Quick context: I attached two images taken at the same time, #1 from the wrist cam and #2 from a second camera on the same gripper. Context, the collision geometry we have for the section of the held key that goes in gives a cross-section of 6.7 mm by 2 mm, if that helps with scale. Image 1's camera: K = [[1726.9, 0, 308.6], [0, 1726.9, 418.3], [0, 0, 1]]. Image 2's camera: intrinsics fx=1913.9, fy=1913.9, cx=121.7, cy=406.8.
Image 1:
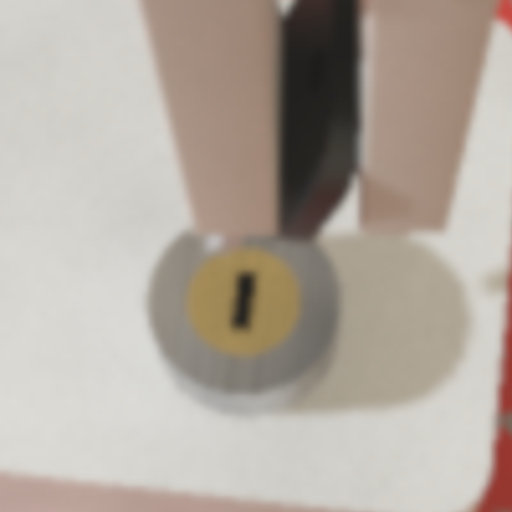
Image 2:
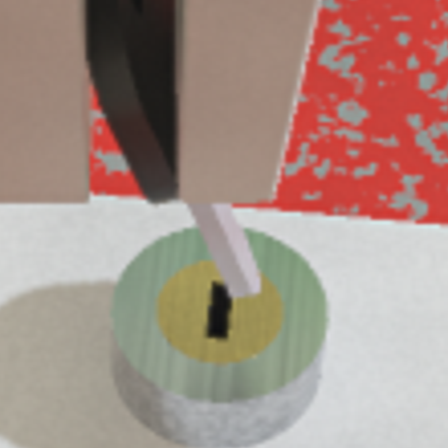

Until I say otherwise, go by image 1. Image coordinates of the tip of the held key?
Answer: (217, 246)
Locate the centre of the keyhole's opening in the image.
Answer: (243, 301)
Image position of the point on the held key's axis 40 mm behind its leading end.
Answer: (330, 78)
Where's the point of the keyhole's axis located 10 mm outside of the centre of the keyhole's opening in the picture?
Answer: (239, 270)
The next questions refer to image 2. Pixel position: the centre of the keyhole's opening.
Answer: (219, 310)
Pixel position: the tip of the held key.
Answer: (249, 284)
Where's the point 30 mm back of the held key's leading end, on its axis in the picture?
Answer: (157, 83)
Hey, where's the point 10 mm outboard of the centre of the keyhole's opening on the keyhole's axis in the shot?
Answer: (223, 249)
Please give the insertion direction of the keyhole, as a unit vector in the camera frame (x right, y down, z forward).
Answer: [0.01, 0.54, 0.84]
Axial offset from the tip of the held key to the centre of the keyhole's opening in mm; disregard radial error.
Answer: 9 mm
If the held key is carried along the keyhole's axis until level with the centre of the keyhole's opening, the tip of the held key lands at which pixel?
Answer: (245, 337)
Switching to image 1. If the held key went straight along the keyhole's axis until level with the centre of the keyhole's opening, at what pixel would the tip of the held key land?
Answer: (222, 274)
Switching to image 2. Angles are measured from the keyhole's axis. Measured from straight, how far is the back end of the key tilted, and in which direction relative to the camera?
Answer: 3°, toward the camera
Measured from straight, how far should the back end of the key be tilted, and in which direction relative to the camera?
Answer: 3°, away from the camera
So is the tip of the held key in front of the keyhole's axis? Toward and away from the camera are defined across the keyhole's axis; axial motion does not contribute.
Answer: Yes
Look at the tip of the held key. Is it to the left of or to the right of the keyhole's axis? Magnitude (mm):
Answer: Right, 3 mm
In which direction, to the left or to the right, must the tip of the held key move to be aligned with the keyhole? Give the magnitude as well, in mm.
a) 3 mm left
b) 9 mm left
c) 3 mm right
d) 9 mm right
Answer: a
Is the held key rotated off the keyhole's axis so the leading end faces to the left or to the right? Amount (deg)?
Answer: Right, 17°
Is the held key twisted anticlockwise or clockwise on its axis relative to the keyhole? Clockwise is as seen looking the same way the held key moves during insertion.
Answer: Anticlockwise
